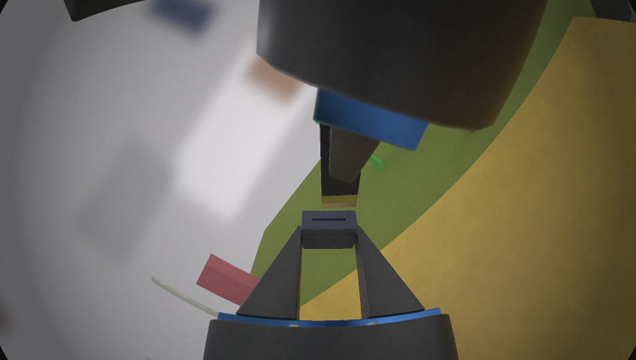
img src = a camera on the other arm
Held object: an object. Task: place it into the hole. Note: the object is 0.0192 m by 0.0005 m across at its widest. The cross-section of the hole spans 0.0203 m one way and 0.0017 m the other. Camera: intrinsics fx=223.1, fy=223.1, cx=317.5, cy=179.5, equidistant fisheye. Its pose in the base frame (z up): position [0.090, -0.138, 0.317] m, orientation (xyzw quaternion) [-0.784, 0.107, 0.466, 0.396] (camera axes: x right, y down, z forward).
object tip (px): [338, 207]
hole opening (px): [329, 219]
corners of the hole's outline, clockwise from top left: [312, 218], [346, 218], [346, 220], [312, 220]
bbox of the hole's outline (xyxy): [312, 218, 346, 220]
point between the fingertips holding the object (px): [341, 175]
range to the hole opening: 13.4 cm
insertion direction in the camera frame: [0.00, 0.74, 0.68]
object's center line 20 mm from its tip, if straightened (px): [341, 180]
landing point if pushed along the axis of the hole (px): [337, 220]

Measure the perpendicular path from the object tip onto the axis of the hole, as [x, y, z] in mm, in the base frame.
[-2.7, -0.3, 4.1]

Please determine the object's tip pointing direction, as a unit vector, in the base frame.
[-0.82, 0.02, -0.57]

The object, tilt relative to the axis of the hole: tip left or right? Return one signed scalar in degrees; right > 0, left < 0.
1

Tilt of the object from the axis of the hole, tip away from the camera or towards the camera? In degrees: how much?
away, 1 degree

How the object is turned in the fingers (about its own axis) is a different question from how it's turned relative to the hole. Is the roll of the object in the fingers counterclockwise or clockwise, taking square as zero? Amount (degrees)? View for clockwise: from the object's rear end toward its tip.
counterclockwise, 17 degrees
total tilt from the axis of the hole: 2 degrees
